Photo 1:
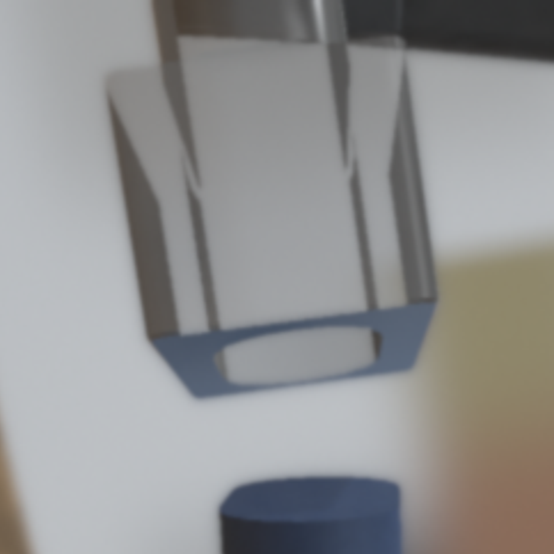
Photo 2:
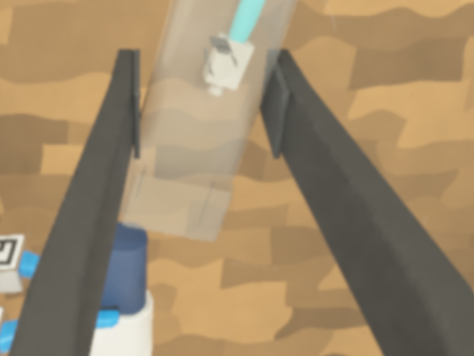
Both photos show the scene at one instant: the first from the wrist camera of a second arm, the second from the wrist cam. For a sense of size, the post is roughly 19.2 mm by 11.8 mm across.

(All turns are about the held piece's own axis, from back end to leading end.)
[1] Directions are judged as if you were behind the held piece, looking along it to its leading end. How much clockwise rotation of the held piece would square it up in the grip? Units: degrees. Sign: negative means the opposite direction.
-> 0.8
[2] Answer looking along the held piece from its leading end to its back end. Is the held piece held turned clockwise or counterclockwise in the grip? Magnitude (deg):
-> Clockwise, 0.8 deg
